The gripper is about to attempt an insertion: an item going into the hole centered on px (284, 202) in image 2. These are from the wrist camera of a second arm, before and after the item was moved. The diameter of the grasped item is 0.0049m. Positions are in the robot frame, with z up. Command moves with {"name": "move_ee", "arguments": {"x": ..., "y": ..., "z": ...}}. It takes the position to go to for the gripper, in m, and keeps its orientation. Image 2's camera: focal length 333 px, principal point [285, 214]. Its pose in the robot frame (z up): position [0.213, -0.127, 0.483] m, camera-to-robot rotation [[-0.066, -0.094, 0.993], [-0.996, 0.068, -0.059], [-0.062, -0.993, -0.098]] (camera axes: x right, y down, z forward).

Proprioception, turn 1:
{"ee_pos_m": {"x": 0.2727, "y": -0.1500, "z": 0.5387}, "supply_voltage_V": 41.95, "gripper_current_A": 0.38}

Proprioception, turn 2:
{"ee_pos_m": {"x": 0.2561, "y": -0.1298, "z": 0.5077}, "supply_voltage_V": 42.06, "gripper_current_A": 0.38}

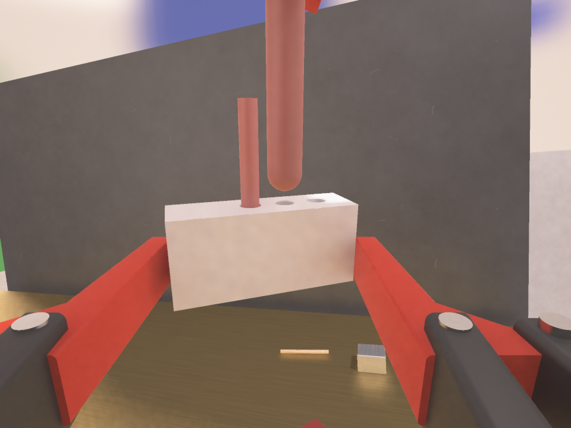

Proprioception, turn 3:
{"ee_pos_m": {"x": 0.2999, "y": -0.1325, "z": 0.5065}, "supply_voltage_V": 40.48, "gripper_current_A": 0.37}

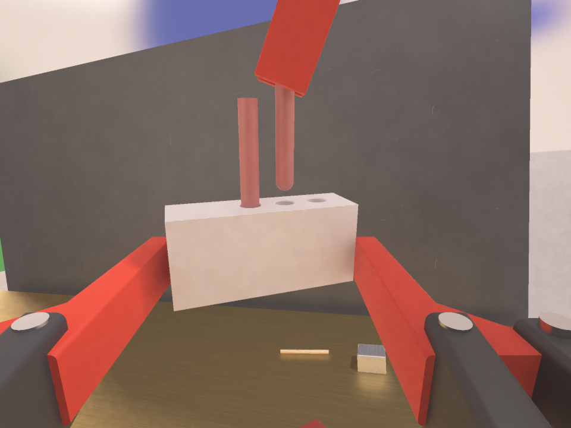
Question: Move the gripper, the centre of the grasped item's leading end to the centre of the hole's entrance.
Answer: {"name": "move_ee", "arguments": {"x": 0.3006, "y": -0.1323, "z": 0.5031}}
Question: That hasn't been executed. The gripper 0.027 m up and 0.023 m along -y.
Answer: {"name": "move_ee", "arguments": {"x": 0.2999, "y": -0.1555, "z": 0.5335}}
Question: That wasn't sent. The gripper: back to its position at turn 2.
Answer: {"name": "move_ee", "arguments": {"x": 0.2561, "y": -0.1298, "z": 0.5077}}
